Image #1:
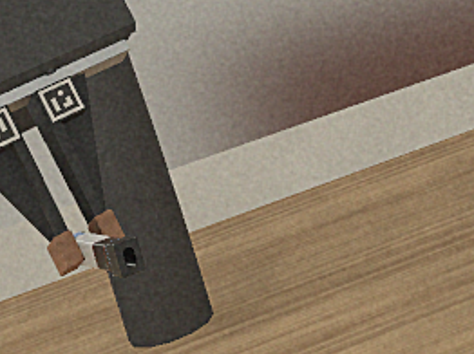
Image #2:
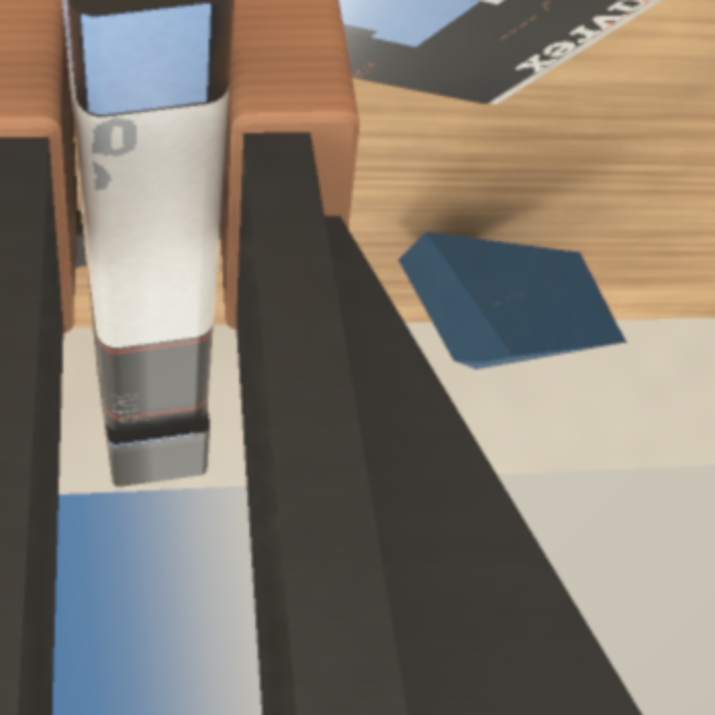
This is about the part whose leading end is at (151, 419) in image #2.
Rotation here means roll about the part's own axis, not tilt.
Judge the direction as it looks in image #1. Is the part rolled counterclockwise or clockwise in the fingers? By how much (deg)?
7 deg clockwise
